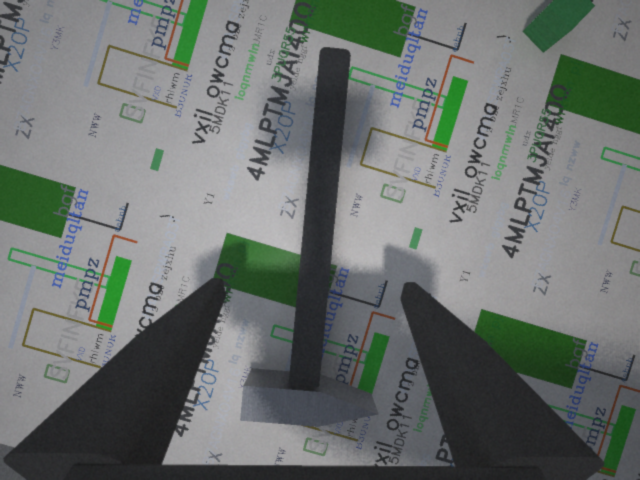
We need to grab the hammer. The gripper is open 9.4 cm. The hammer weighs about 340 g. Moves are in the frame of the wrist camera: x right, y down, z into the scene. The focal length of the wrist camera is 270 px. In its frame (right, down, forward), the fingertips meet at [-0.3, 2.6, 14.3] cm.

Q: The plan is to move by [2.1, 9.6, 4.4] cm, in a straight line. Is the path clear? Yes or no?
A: No

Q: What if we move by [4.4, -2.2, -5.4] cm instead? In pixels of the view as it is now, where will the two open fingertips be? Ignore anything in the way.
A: [301, 248] and [583, 254]

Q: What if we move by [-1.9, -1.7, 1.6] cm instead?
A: [202, 253] and [362, 256]

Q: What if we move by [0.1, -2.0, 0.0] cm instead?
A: [225, 249] and [403, 253]

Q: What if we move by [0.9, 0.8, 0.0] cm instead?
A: [242, 302] and [419, 305]

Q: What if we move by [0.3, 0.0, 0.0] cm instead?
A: [229, 287] and [407, 290]

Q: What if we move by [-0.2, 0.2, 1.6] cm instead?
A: [230, 286] and [390, 289]

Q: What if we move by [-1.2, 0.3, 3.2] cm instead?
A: [223, 283] and [369, 286]

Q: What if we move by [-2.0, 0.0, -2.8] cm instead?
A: [152, 299] and [374, 303]
